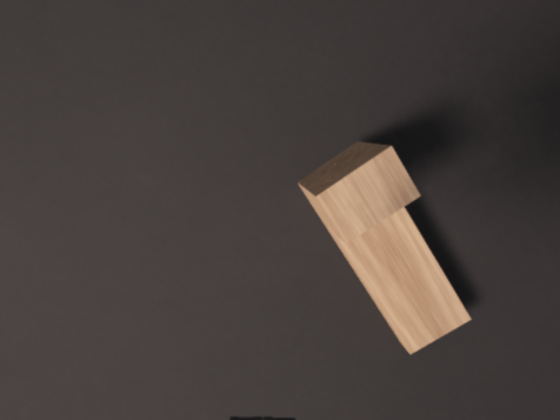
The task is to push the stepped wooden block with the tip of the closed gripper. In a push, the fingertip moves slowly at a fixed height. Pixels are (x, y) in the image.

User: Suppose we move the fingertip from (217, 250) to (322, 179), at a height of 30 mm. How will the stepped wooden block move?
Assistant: It slides, and turns clockwise by about 15° (seen from above).
